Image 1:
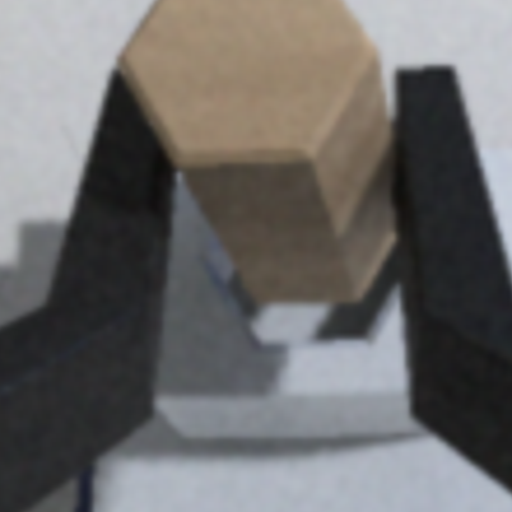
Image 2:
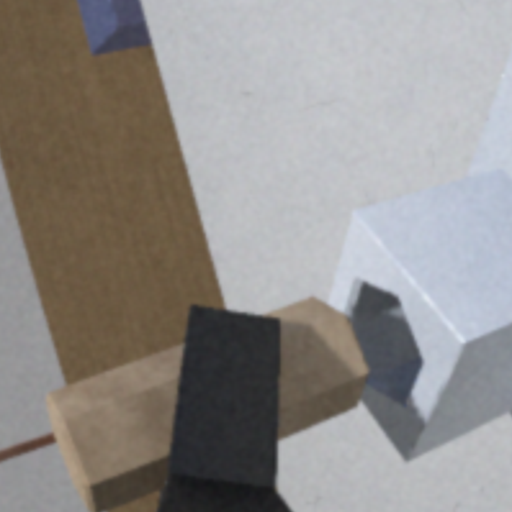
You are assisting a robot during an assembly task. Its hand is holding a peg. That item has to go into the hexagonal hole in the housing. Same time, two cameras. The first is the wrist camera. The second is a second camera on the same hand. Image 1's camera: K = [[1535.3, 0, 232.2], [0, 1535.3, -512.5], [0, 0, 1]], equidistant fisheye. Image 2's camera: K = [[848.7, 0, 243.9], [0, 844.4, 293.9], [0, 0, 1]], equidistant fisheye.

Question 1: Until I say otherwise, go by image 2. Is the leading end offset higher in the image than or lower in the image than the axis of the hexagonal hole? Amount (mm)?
higher, 1.1 mm

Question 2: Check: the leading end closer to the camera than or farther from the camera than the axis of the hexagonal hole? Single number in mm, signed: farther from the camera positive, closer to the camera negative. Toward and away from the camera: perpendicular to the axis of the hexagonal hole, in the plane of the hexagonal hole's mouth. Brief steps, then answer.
Image 2: leading end at [339, 349], hexagonal hole at [380, 341]
Image 1: leading end at [308, 226], hexagonal hole at [311, 256]
Let g be the gap along the axis, d the offset away from image 2's camera, and s the offset downward in image 2
s ≈ -1.1 mm
In image 2 it looks 6.3 mm out along the axis: 0.86 g + 0.51 d = 6.3
In image 1 it looks 0.2 mm across the axis (right is positive): -0.79 d - 0.61 s = 0.2
Solving: g = 7.0 mm, d = 0.6 mm
Answer: 0.6

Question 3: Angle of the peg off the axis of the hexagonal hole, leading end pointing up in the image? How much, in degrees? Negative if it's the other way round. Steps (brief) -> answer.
Leading end at [339, 349]
30 mm back along its center line: [159, 420]
If it were straight, that would be at [161, 415]
The difference has a component of 4.1 px down in the image
At about 7.05 px/mm, that's 4.1 / 7.05 = 0.6 mm
Its rear end leans asin(0.6 / 30) = 1° that way, so its leading end points up in the image
Answer: 1

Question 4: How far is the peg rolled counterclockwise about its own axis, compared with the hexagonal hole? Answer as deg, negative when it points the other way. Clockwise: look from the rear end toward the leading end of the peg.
-1

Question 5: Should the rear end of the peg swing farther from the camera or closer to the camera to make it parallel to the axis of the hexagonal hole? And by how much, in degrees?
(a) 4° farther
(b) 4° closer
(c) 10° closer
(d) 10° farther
b

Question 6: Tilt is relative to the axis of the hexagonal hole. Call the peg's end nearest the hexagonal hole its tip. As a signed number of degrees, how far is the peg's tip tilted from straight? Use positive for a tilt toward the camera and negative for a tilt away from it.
+4°
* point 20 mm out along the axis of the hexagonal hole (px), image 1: [303, 201]
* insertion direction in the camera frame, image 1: [0.08, 0.68, 0.73]
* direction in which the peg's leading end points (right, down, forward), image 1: [0.14, 0.69, 0.71]
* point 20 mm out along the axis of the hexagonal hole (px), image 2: [270, 383]
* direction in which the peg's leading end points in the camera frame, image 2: [0.89, -0.32, 0.34]
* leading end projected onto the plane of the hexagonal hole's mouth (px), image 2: [375, 336]
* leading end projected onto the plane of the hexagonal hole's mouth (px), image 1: [311, 244]
